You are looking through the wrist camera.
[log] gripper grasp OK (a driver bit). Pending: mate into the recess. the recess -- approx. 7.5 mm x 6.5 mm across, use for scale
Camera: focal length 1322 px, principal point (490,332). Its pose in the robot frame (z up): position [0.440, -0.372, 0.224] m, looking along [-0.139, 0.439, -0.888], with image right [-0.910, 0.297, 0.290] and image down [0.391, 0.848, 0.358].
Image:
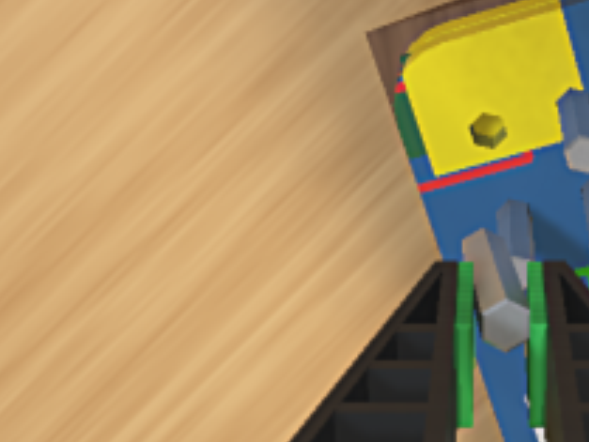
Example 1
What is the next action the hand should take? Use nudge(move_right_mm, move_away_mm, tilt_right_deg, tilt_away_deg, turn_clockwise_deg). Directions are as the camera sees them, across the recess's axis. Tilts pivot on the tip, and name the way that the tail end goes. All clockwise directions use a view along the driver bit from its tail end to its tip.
nudge(0.6, 1.7, -5, 8, -16)

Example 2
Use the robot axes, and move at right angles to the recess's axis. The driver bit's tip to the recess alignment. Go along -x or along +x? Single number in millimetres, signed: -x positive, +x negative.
0.1

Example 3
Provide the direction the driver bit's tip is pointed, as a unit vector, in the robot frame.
[-0.18, 0.12, -0.98]

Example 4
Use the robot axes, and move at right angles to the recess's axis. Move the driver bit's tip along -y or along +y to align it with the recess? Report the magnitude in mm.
1.8 mm +y

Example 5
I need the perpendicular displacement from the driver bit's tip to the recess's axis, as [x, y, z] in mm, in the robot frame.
[-0.1, 1.8, 0.0]
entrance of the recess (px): (488,130)
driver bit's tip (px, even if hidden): (483,249)
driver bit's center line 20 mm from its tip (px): (495,289)
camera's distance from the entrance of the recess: 25.0 cm
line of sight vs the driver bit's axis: 16°
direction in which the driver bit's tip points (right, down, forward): [-0.09, -0.32, 0.94]
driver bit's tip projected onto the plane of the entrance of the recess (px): (484,122)
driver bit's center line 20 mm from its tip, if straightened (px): (482,310)
